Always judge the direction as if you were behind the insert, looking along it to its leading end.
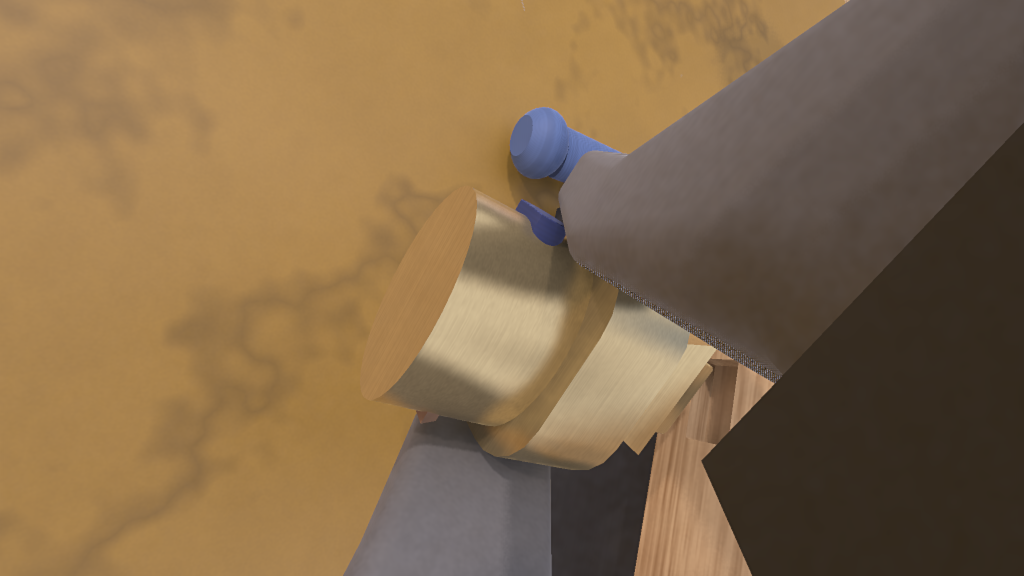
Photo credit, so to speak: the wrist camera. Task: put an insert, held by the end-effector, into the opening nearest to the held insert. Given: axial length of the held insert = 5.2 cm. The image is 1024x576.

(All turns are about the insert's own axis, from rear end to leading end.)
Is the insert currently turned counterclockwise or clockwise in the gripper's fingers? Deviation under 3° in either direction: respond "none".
Counterclockwise
